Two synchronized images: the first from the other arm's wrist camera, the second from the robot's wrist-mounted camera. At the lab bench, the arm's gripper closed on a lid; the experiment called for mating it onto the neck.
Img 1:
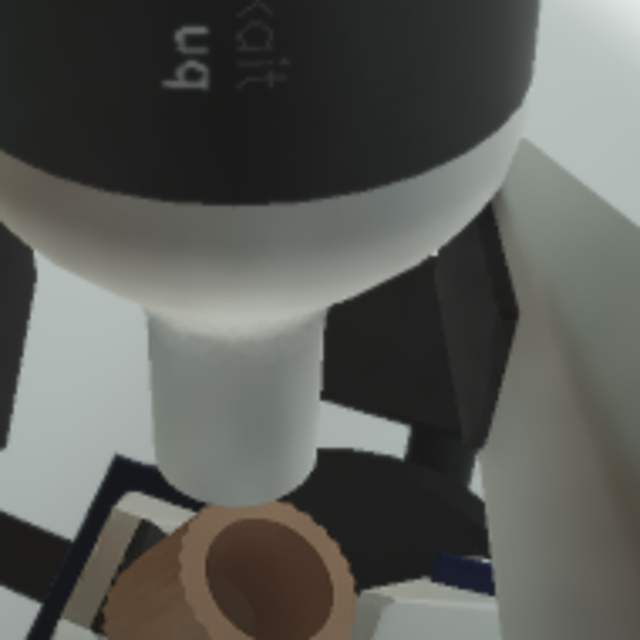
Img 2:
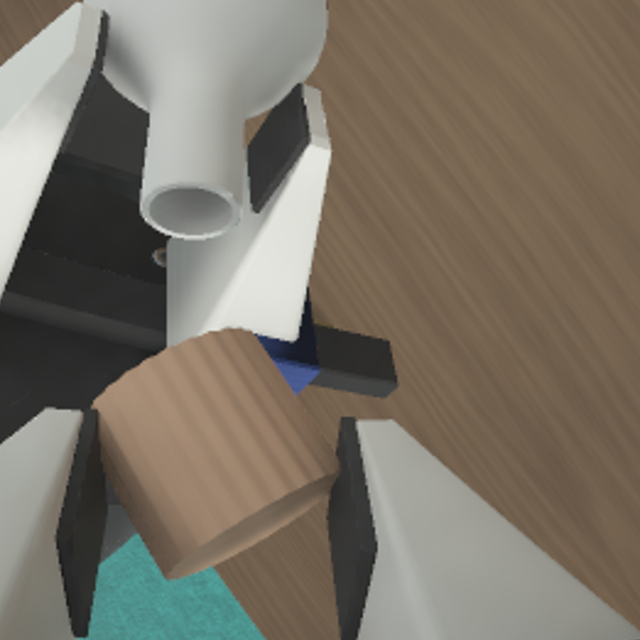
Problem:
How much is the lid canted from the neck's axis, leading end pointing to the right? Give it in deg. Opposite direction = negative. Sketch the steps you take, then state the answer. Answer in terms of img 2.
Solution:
Leading end at (170, 386)
10 mm back along its center line: (223, 473)
If it were straight, that would be at (165, 485)
The difference has a component of 58.3 px to the right
At about 11.0 px/mm, that's 58.3 / 11.0 = 5.3 mm
Its tail end leans asin(5.3 / 10) = 32° that way, so its leading end points to the left
Final answer: -32

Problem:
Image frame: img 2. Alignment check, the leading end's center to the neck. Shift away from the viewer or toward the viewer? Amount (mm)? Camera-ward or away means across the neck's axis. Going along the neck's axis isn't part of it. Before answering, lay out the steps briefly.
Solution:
Img 2: leading end at (170, 386), neck at (190, 212)
Img 1: leading end at (271, 580), neck at (235, 450)
Let g be the gap along the axis, d the offset away from img 2's camera, and s the offset to the right in img 2
s ≈ -0.9 mm
In img 2 it looks 17.0 mm out along the axis: 0.82 g + 0.57 d = 17.0
In img 1 it looks 3.2 mm across the axis (right is positive): -0.36 d - 0.93 s = 3.2
Solving: g = 25.3 mm, d = -6.6 mm
Final answer: 6.6 mm away

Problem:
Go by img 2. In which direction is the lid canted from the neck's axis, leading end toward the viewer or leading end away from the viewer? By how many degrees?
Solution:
0 degrees

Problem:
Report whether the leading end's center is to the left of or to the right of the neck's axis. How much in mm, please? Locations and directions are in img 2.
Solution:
0.9 mm left
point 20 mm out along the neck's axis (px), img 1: (235, 597)
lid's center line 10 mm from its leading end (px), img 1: (218, 614)
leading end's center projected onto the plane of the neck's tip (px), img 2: (185, 178)
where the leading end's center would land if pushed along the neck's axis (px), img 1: (276, 399)
